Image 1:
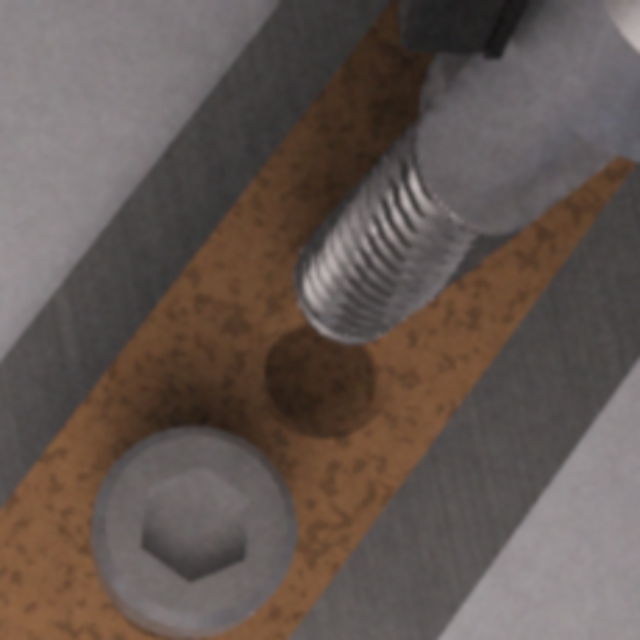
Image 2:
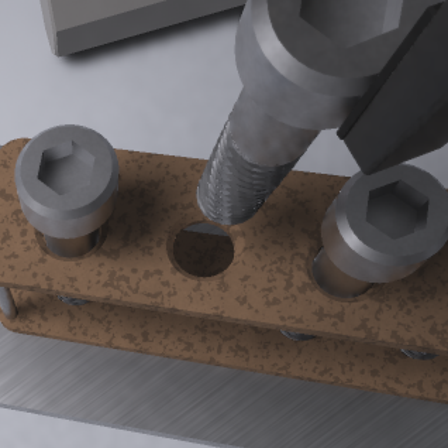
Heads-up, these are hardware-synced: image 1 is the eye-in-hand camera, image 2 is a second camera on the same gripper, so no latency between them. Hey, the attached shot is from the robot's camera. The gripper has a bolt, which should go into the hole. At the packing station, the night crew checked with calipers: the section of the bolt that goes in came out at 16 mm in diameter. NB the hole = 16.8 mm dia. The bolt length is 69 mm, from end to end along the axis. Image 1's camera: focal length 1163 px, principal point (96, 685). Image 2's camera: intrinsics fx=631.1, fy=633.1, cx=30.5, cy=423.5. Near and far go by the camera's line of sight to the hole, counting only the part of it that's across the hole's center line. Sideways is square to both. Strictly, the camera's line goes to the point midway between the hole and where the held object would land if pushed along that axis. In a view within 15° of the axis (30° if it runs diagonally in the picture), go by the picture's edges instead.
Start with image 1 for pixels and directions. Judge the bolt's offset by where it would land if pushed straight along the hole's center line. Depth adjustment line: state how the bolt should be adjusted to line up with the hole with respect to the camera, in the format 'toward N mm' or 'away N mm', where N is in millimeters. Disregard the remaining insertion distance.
toward 2 mm

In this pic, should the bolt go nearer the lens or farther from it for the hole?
Nearer

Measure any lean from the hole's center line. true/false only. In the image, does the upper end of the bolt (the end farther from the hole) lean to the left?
false

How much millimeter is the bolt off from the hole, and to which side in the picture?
3 mm to the left

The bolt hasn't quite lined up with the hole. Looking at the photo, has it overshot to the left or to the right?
It has overshot to the left.
